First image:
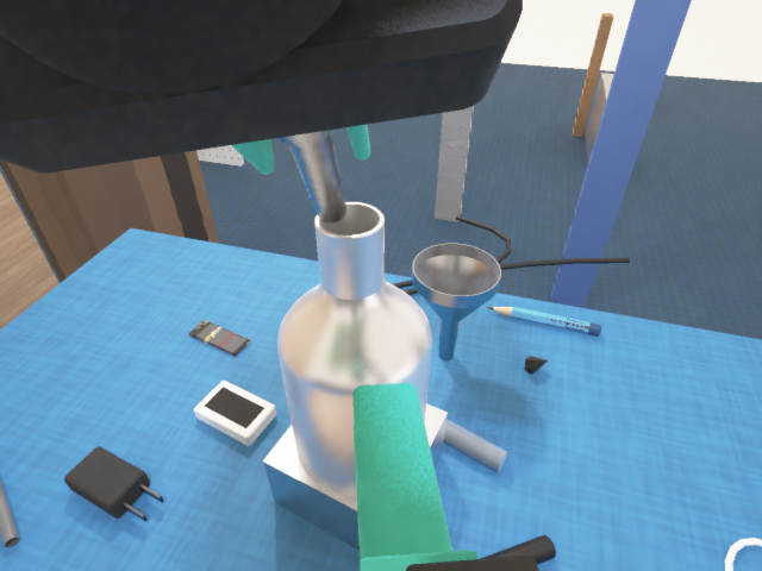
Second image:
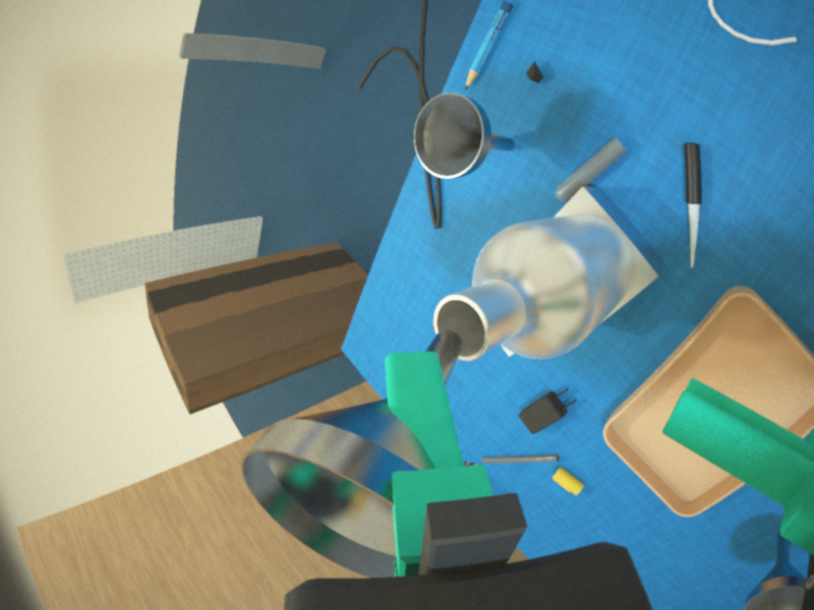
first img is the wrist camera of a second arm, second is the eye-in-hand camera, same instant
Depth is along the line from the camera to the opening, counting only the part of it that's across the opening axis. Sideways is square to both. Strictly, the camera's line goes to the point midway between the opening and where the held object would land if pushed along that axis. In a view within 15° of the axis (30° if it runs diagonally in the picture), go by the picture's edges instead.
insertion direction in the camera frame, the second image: [0.69, -0.24, 0.69]
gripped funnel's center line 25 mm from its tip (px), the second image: (427, 381)
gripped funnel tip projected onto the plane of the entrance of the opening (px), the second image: (452, 340)
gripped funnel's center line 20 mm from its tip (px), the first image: (321, 176)
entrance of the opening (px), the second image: (459, 328)
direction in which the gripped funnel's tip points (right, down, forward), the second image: [0.38, -0.46, 0.80]
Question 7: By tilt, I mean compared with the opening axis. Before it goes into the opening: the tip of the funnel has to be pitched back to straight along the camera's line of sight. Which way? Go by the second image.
Toward the lens
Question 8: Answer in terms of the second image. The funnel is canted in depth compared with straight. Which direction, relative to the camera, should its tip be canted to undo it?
Toward the camera
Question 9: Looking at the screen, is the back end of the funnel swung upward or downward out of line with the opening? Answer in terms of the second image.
downward
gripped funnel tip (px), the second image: (448, 342)
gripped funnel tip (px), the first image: (331, 210)
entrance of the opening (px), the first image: (349, 218)
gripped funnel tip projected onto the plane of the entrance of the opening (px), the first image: (332, 216)
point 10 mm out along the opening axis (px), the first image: (348, 196)
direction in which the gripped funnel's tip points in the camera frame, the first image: [0.10, 0.48, 0.87]
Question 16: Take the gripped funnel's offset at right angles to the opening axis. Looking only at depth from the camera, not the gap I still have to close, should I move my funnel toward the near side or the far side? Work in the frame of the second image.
Toward the near side.
